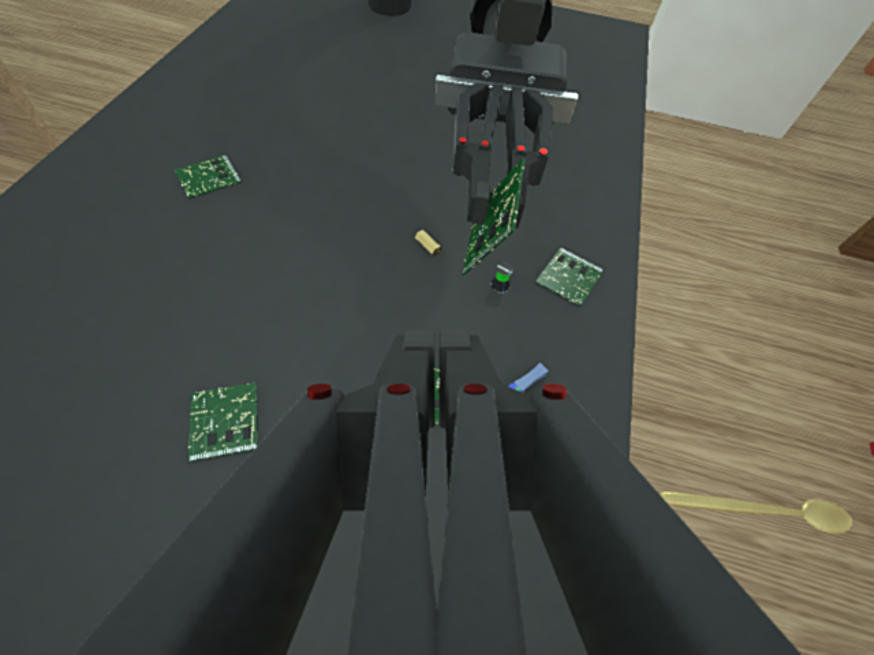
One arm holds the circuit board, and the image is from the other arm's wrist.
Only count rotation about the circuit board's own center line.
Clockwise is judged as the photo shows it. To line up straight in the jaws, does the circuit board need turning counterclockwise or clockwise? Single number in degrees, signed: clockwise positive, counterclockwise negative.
-25.3
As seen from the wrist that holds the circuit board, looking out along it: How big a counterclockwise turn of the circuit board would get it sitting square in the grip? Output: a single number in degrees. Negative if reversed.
-25.3
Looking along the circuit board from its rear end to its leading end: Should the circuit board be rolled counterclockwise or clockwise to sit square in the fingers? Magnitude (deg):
Clockwise, 25.3 degrees
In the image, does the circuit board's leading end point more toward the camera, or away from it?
Toward
